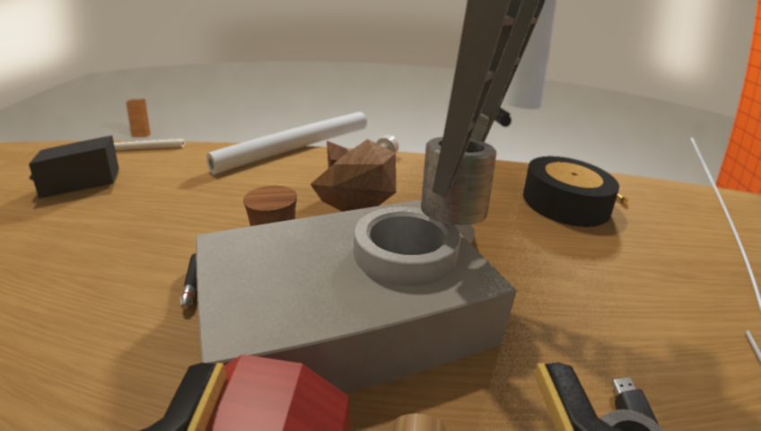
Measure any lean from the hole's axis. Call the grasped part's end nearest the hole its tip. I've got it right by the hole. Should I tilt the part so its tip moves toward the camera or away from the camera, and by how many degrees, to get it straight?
Tip away from the camera, 3.9°
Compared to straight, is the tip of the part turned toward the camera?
Yes
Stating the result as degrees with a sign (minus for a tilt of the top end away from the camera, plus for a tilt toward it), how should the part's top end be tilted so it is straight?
+3.9°
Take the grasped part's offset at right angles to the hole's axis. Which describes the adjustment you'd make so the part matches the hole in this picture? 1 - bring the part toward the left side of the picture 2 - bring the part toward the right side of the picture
1
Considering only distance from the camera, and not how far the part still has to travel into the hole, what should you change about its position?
Move it closer to the camera
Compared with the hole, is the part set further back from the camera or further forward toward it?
Further back
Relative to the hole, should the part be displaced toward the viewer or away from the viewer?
Toward the viewer
